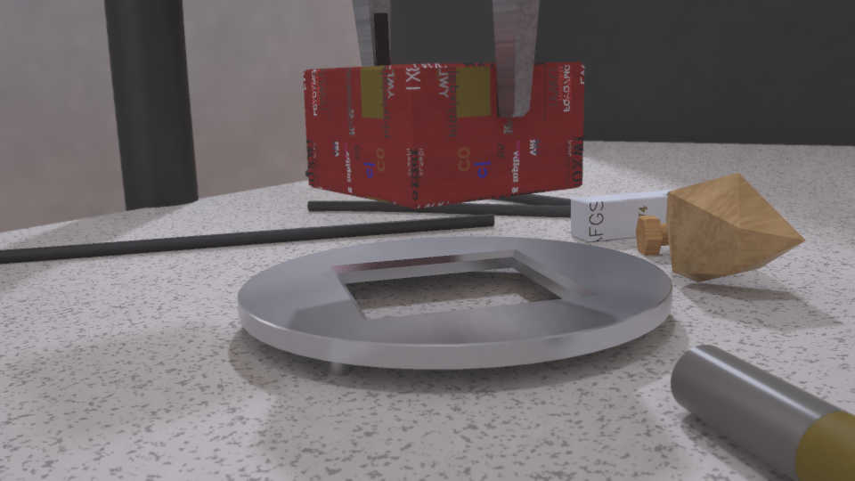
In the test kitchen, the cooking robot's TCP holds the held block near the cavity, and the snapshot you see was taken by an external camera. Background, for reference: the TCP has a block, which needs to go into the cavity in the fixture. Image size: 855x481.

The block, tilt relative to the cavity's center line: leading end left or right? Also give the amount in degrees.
Left, 1 degree
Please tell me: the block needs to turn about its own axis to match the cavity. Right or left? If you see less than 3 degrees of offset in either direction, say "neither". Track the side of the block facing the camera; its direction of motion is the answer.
Left
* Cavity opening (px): [451, 279]
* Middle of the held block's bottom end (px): [441, 187]
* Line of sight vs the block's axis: 83 degrees
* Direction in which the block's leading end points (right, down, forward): [0.02, 0.98, 0.21]
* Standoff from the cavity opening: 26.9 mm
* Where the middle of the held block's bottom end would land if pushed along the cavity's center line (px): [444, 279]
